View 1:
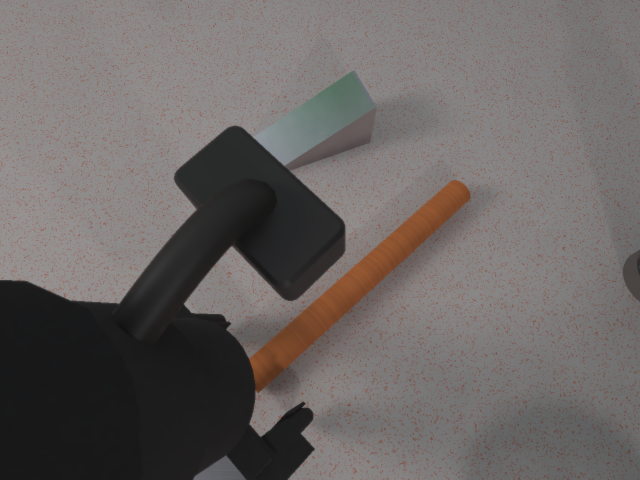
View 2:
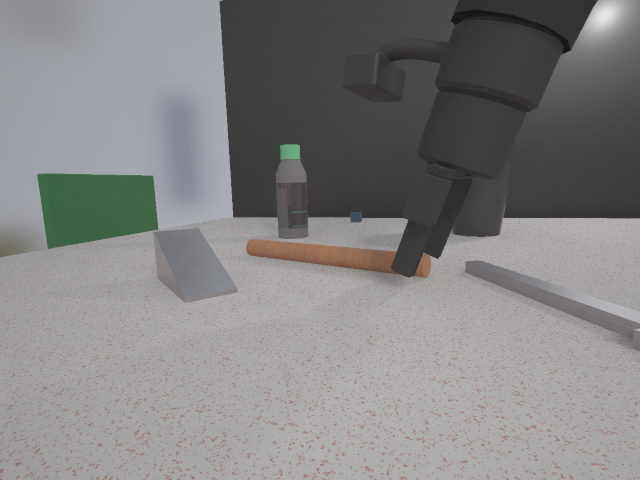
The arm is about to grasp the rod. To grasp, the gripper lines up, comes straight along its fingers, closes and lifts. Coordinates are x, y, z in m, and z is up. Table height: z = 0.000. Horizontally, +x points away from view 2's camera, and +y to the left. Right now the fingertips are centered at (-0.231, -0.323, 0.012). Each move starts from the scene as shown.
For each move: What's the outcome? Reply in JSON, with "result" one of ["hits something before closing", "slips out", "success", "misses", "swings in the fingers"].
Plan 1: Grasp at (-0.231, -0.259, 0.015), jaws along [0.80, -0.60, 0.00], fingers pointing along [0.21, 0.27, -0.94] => {"result": "hits something before closing"}
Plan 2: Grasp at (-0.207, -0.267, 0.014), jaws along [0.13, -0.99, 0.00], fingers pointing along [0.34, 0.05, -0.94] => {"result": "hits something before closing"}
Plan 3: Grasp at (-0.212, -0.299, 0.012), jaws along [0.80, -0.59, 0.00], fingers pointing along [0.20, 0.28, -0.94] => {"result": "success"}
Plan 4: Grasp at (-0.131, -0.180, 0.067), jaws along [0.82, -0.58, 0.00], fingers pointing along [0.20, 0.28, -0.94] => {"result": "misses"}
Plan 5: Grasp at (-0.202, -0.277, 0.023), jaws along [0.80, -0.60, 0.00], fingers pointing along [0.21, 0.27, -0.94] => {"result": "misses"}
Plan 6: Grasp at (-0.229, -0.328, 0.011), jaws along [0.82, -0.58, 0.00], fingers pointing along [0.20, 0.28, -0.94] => {"result": "success"}
